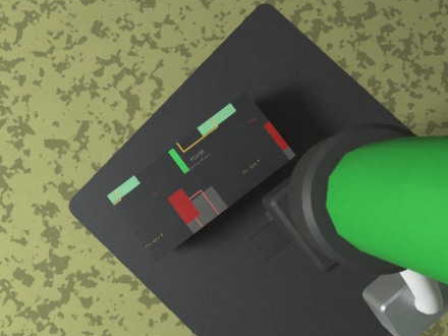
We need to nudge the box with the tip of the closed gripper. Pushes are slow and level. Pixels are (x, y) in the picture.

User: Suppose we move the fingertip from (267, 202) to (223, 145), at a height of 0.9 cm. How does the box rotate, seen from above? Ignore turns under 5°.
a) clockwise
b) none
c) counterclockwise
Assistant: c
